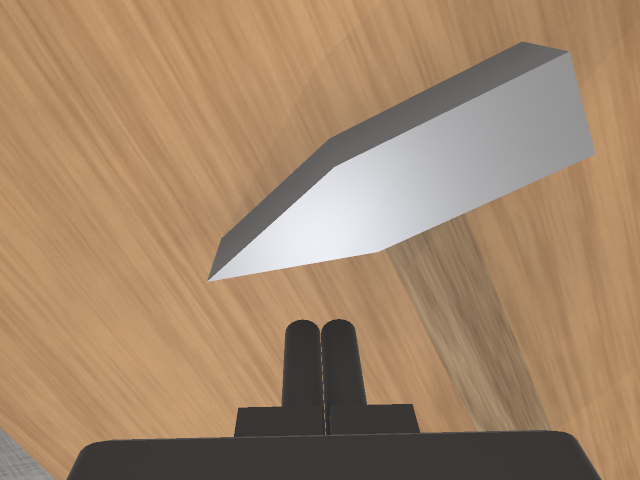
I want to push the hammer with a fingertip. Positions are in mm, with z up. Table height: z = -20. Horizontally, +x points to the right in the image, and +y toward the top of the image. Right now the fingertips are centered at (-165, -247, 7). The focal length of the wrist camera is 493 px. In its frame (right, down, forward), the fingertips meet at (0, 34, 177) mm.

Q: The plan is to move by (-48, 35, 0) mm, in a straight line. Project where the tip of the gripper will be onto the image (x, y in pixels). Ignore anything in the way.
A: (173, 249)

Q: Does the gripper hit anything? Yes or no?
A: Yes
